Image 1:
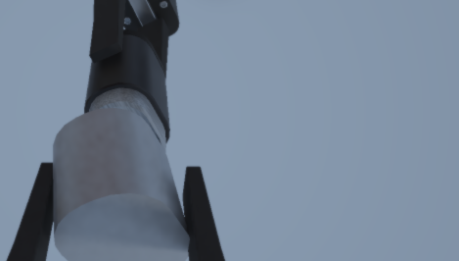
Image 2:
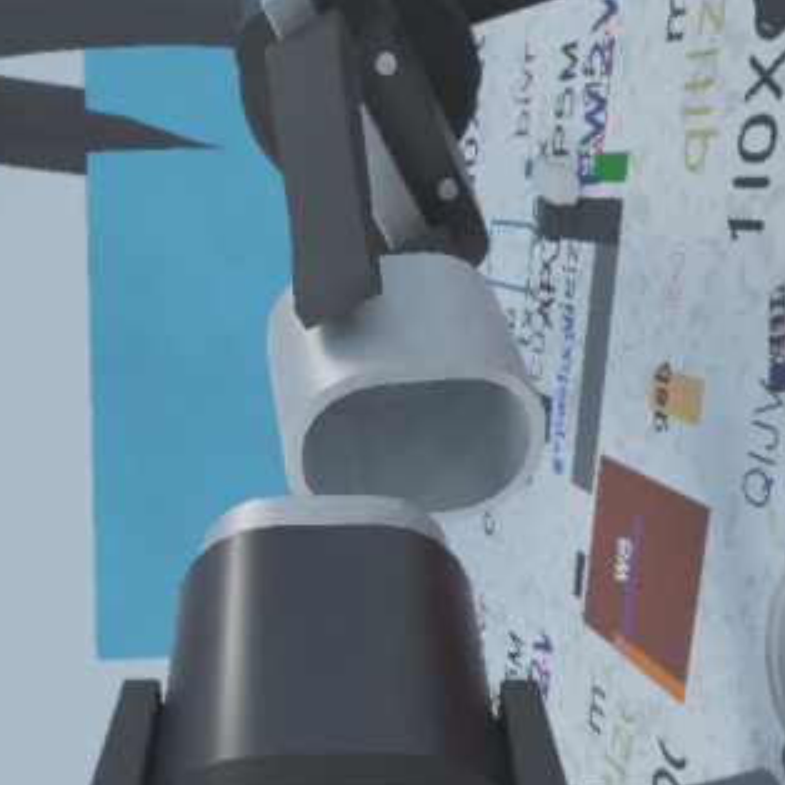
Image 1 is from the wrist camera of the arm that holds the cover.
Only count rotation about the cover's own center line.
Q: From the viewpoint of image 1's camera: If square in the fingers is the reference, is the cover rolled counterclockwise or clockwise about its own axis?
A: counterclockwise

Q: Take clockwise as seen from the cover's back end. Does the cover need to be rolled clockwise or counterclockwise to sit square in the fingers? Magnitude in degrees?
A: clockwise, 27.1°

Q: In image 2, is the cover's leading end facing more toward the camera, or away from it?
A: toward

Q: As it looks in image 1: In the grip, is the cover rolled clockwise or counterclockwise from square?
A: counterclockwise
